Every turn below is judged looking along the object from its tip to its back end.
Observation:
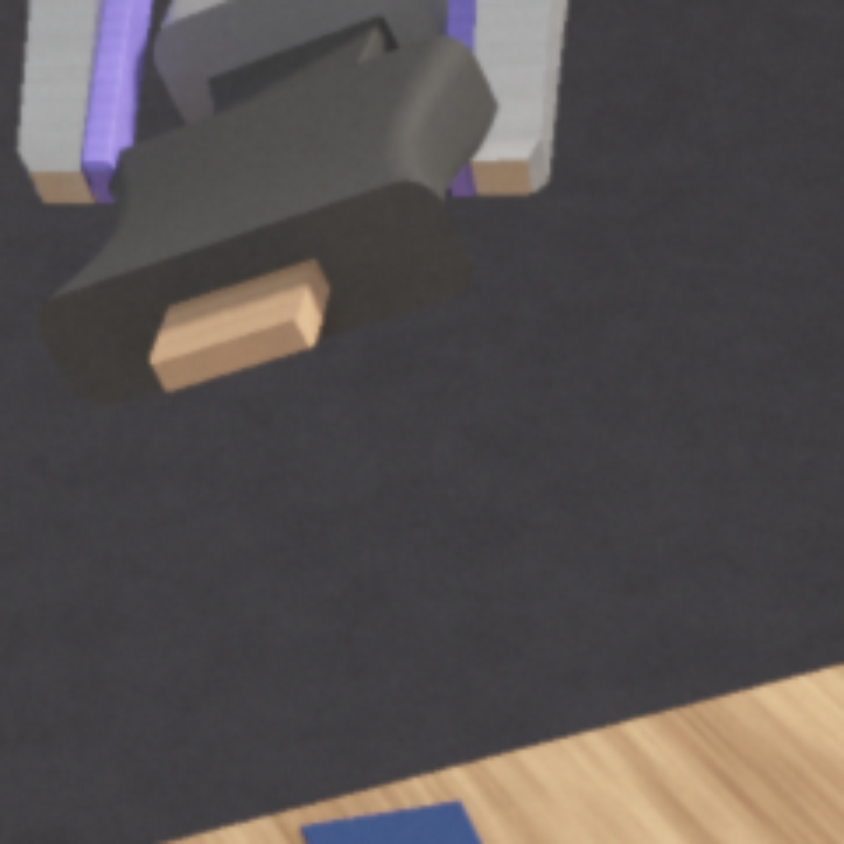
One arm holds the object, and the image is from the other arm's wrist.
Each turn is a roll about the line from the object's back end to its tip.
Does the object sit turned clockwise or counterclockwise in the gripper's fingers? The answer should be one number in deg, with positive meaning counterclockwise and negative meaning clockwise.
19

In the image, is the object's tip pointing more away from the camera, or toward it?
toward
